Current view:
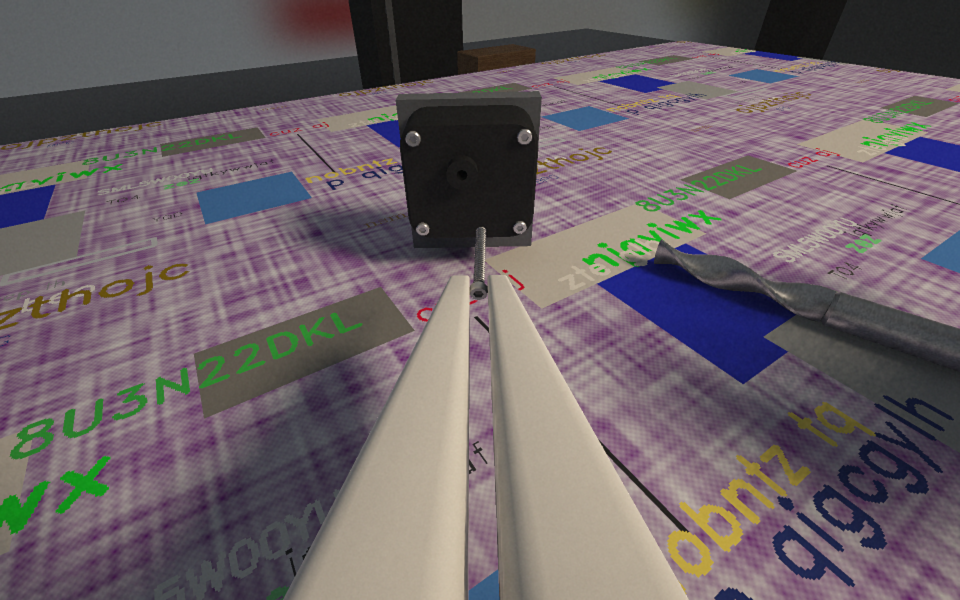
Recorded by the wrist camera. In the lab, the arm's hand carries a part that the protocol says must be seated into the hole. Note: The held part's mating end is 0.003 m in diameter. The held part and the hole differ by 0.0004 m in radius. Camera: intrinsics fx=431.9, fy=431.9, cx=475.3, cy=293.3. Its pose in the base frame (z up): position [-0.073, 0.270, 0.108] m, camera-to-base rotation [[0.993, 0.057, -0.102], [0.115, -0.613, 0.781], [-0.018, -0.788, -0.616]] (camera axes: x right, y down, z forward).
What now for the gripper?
Tilt the part's tail end 2° right and 6° towards the camera, pivoting on its leading end. Shift the part 6.4 mm left and 1.2 mm towards the camera. Then guide it straight in.
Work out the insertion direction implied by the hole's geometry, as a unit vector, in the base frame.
[-0.12, 0.99, 0.00]
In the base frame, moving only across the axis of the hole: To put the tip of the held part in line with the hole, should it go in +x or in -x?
-x
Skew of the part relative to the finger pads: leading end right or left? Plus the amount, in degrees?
2° right
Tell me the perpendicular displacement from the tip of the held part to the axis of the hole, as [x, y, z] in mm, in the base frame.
[-6.3, -0.8, 1.4]
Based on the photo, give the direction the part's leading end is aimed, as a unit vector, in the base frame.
[-0.08, 0.99, 0.10]
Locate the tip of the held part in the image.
(481, 230)
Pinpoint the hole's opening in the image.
(461, 175)
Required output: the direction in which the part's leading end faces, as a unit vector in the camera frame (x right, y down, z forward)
[0.03, -0.69, 0.72]
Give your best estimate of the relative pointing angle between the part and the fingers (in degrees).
6
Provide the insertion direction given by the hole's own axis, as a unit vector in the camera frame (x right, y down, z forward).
[-0.01, -0.62, 0.79]
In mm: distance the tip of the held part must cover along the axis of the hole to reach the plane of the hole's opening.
37.9 mm
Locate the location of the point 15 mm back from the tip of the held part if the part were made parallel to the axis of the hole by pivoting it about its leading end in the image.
(481, 258)
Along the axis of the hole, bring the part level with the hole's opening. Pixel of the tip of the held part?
(479, 178)
